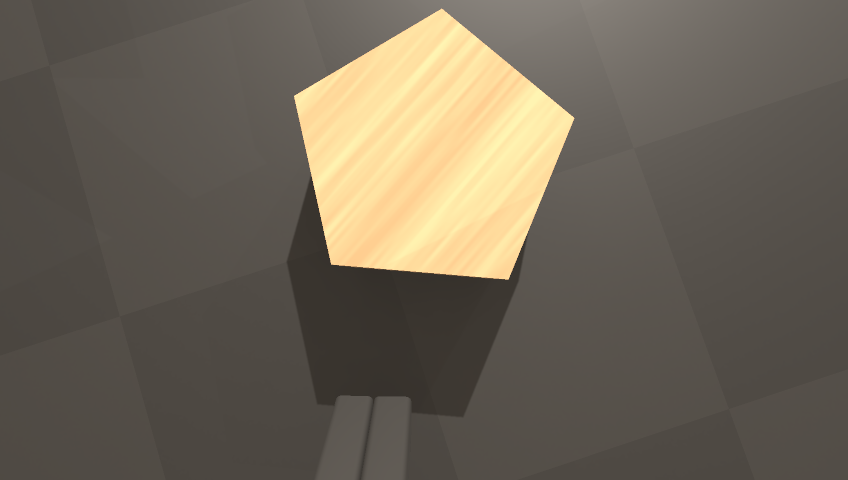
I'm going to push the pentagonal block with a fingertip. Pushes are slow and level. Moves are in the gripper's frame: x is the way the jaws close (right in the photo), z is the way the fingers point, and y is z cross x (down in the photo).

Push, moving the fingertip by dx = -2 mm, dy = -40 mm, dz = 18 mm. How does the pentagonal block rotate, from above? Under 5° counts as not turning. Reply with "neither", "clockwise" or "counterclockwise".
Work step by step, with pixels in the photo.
The push goes from (374, 415) to (368, 181).
In the photo, it goes mostly up.
The center of mass is at (429, 166).
The push's line passes left of the center of mass.
Pushing up, left of the center of mass, turns it clockwise.
Answer: clockwise
